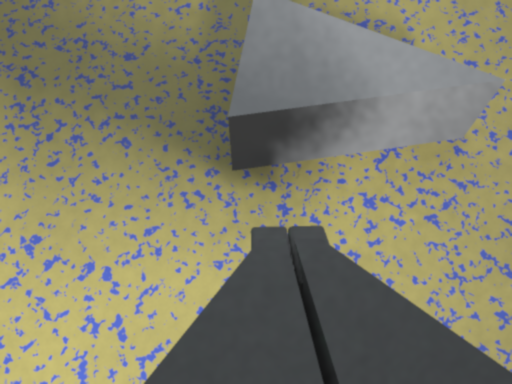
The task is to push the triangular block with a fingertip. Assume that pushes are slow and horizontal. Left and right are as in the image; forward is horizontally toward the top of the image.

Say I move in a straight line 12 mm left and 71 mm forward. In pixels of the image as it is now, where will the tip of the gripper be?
[242, 34]

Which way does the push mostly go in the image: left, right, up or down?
up

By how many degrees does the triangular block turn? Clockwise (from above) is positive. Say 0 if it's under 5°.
57

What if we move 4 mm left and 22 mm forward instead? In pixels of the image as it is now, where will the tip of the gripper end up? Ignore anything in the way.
[269, 166]
